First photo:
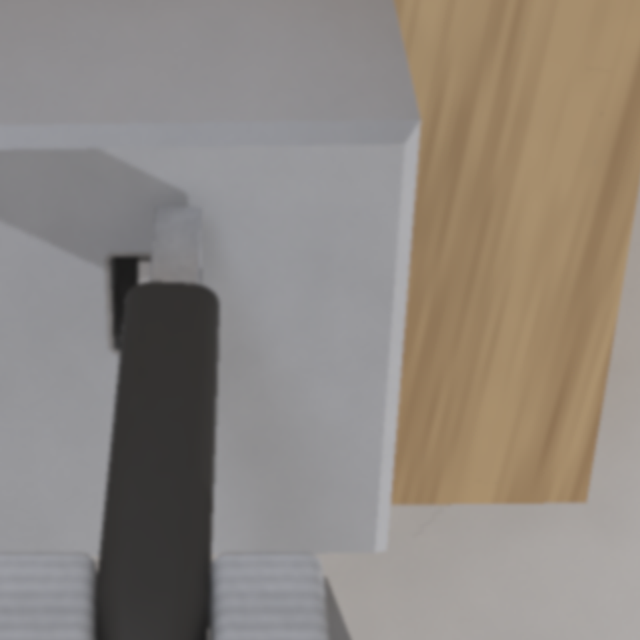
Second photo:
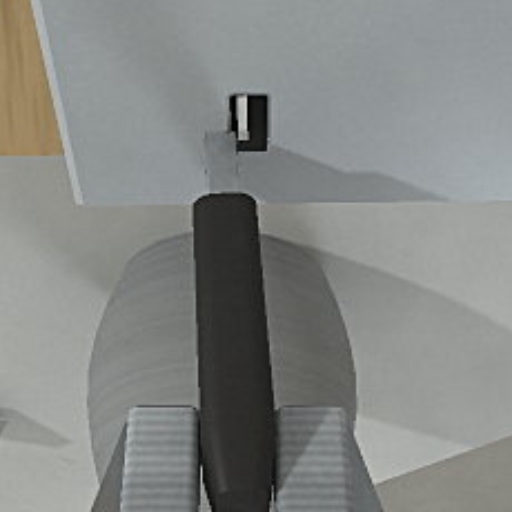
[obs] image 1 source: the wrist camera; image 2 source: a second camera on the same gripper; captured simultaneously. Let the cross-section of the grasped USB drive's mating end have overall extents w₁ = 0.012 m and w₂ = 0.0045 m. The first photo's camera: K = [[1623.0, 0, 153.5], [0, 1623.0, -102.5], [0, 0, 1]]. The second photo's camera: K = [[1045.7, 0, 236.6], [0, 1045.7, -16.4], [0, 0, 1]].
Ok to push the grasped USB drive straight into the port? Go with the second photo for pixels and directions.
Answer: No. Swing the grasped USB drive's tail end 3 degrees to the left and 2 degrees away from the viewer, pivoting on its leading end. Shift the grasped USB drive 4.0 mm to the right and 7.3 mm toward the viewer. Then slide it straight in.
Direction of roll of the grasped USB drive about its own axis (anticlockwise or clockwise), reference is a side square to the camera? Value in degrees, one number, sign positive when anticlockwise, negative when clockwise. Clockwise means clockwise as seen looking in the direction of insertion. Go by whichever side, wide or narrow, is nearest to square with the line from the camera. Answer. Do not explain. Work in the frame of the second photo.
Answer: -2
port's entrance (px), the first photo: [137, 304]
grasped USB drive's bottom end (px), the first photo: [178, 251]
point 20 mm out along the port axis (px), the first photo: [134, 465]
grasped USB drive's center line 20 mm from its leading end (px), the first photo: [167, 416]
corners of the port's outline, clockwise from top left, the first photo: [109, 255], [162, 255], [164, 350], [113, 351]
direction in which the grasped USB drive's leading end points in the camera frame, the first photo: [0.06, -0.53, 0.85]
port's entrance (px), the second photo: [249, 123]
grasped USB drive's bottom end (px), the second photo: [220, 158]
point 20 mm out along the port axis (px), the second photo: [250, 250]
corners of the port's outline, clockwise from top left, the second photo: [229, 94], [267, 94], [267, 151], [231, 151]
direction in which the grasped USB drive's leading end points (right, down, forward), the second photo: [-0.06, -0.67, 0.74]
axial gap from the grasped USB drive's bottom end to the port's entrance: 0.5 mm
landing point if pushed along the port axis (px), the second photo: [220, 155]
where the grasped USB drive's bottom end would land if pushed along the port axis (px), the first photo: [178, 248]
